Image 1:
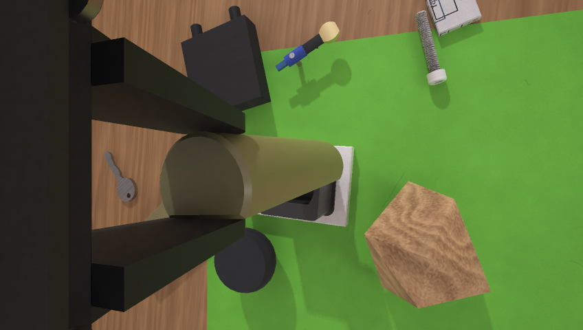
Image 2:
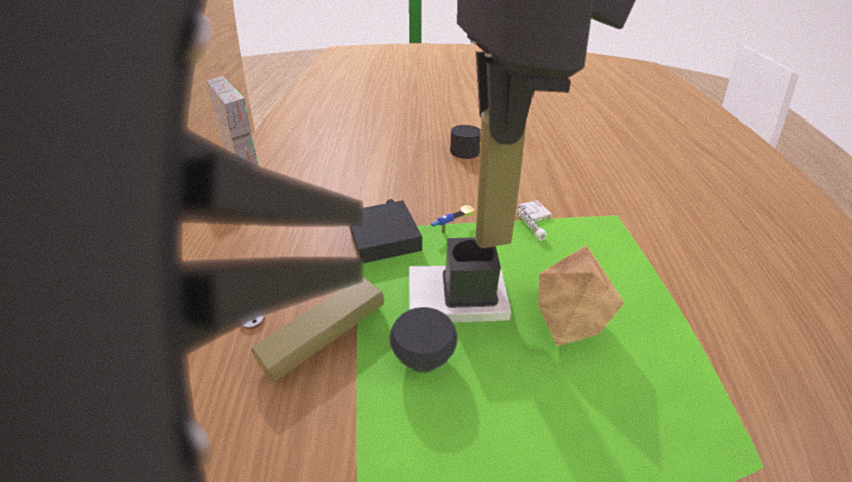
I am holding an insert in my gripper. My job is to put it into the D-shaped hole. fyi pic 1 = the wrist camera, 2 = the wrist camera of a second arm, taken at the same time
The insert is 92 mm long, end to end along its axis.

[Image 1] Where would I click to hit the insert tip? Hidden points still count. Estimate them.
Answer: (318, 165)
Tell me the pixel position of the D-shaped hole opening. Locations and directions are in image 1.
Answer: (289, 186)
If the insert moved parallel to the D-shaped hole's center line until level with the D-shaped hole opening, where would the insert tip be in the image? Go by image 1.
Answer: (319, 165)
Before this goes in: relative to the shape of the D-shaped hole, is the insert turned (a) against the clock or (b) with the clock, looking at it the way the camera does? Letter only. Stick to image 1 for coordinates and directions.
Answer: a
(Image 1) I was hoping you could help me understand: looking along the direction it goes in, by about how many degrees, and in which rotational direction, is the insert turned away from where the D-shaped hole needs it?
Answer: 8° counterclockwise
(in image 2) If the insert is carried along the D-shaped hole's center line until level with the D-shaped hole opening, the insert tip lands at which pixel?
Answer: (493, 241)
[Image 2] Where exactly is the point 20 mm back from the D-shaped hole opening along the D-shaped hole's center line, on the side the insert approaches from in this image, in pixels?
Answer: (475, 228)
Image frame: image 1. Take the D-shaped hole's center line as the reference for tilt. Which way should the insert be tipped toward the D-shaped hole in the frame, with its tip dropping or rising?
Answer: dropping
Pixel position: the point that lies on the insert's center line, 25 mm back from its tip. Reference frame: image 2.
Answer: (496, 211)
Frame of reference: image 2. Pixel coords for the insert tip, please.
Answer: (493, 240)
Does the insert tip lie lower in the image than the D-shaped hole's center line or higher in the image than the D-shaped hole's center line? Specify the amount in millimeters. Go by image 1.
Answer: 8.9 mm higher
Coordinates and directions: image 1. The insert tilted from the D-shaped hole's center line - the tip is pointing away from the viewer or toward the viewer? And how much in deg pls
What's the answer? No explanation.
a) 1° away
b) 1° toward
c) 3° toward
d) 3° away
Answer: c
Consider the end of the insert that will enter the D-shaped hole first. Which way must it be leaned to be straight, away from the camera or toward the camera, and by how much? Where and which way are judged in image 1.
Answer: Away from the camera, 3°
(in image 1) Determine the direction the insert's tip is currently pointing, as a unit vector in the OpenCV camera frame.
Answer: [0.37, -0.08, 0.92]
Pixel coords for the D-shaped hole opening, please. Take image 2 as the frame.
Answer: (473, 253)
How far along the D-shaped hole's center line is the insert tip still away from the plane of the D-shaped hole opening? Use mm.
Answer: 0.9 mm
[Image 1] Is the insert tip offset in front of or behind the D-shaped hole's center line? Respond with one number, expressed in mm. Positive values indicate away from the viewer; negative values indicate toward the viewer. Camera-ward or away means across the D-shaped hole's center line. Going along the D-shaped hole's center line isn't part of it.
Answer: -17.4
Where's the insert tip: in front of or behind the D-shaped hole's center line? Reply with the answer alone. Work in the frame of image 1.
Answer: In front
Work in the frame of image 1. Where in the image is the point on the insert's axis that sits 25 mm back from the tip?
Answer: (302, 169)
